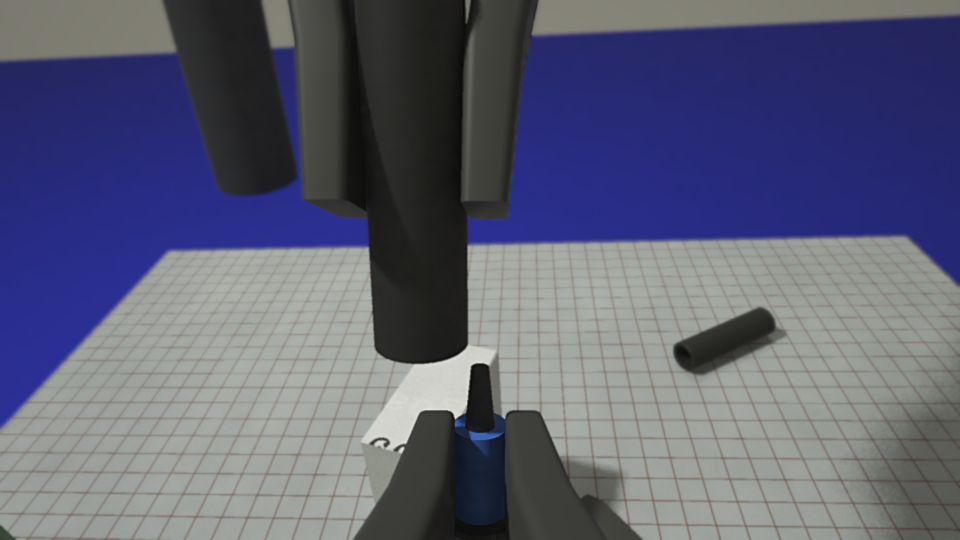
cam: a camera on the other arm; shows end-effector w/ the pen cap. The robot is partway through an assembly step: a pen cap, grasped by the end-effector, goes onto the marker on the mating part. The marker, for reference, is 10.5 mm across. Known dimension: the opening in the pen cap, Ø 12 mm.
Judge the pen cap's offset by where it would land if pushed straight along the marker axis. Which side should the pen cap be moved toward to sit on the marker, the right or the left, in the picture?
right
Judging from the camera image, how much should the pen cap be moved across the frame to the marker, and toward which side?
9.7 mm toward the right
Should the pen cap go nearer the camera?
Yes
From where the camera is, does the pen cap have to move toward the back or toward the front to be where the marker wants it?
front
